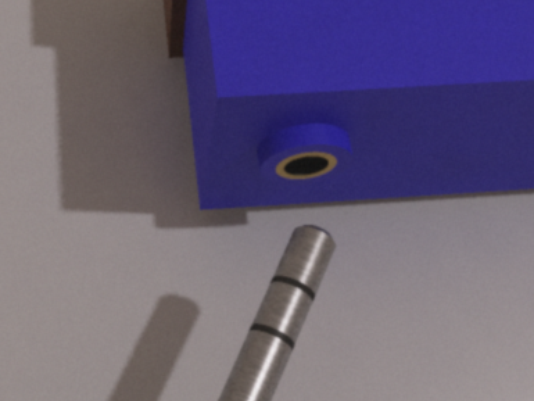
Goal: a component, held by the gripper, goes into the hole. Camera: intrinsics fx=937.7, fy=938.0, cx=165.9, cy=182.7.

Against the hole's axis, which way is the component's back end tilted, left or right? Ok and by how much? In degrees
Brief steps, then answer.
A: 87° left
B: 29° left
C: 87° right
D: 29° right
Leading end at (317, 233)
20 mm back along its center line: (262, 358)
If it were straight, that would be at (339, 373)
The difference has a component of 73.1 px left
At about 7.57 px/mm, that's 73.1 / 7.57 = 9.7 mm
Its back end leans asin(9.7 / 20) = 29° that way, so its leading end points right
=> B
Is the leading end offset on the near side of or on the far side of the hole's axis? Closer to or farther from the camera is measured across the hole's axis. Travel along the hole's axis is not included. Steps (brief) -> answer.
Leading end at (317, 233), hole at (306, 165)
Gap along the axis ≈ 13.2 mm
Pushed straight in, it lands at (303, 149)
Its miss has a component of 16.2 px to the near side
Scale that way ≈ 2.82 px/mm
Offset = 16.2 / 2.82 = 5.7 mm
=> near side
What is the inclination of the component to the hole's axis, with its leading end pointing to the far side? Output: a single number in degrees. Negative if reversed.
+8
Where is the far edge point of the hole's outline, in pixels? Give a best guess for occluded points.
(307, 174)
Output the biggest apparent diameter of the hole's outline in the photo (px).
46 px
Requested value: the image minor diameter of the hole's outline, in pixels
19 px
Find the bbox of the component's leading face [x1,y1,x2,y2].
[302, 224, 331, 241]
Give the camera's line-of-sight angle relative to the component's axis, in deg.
65°
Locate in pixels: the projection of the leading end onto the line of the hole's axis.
(319, 246)
